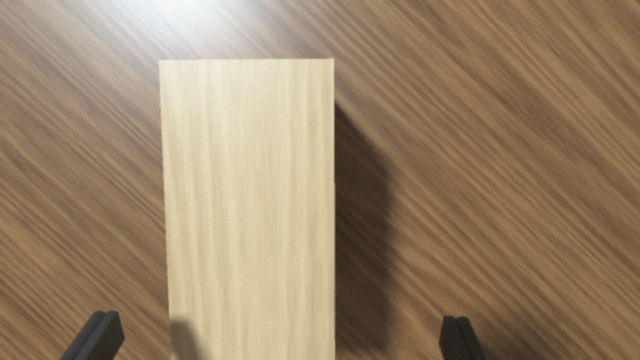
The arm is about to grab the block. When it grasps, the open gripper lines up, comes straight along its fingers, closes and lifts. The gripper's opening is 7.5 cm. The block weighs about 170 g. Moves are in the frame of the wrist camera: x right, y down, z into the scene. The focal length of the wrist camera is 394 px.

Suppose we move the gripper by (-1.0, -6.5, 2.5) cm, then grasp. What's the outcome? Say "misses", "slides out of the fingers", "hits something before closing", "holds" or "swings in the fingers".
holds

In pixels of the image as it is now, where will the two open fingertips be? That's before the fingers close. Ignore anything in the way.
(132, 76) and (382, 79)

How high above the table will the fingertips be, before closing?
5.8 cm

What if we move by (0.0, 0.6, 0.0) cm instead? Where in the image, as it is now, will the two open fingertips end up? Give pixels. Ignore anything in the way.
(122, 351) and (440, 355)

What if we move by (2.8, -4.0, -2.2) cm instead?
(213, 144) and (633, 150)
